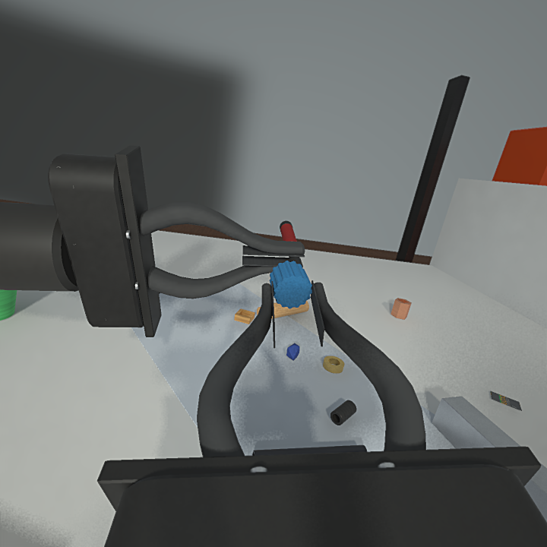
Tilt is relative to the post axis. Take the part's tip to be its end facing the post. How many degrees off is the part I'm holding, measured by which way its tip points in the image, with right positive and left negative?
-5°
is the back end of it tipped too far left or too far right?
right
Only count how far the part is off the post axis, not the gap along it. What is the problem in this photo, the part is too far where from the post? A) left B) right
A
